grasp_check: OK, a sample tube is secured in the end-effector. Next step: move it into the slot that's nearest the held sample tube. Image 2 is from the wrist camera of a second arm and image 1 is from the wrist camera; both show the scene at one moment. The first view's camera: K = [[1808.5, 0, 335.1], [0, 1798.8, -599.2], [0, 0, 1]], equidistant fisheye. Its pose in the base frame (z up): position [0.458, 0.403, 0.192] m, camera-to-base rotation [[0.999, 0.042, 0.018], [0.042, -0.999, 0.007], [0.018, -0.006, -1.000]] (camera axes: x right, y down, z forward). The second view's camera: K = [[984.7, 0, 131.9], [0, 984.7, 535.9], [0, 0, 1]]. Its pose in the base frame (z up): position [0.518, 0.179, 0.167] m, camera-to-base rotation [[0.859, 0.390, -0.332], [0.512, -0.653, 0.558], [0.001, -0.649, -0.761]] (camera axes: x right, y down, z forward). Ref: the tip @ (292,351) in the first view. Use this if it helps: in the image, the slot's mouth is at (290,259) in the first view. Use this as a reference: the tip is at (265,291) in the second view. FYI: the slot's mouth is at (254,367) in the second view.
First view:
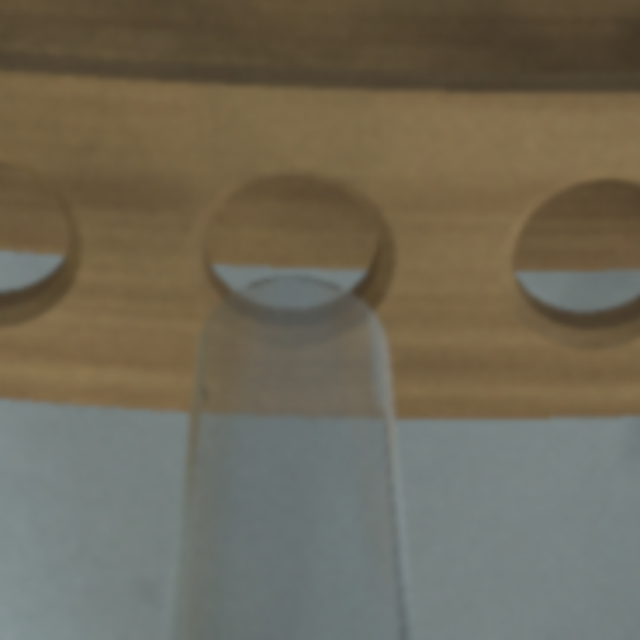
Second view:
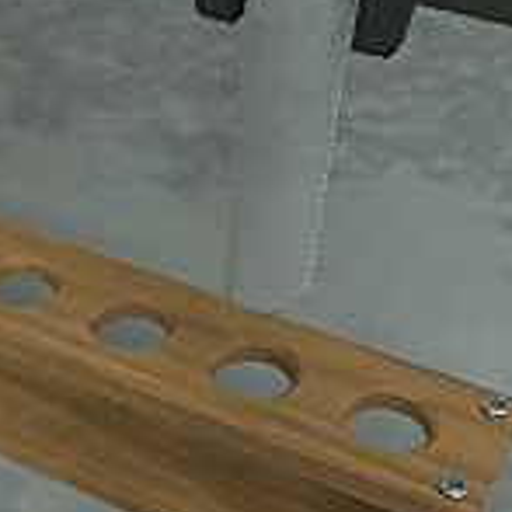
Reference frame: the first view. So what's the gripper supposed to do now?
It's lined up and straight, so slide it straight in.
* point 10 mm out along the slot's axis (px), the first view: (290,309)
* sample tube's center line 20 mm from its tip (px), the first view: (291,479)
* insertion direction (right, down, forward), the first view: [-0.02, 0.01, 1.00]
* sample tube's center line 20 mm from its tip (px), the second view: (277,194)
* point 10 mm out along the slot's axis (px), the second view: (259,327)
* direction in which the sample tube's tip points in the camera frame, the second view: [0.00, 0.65, 0.76]
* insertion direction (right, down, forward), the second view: [0.00, 0.65, 0.76]
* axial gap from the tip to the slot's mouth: 18 mm
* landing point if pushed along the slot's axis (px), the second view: (255,366)
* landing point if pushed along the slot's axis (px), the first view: (293,256)
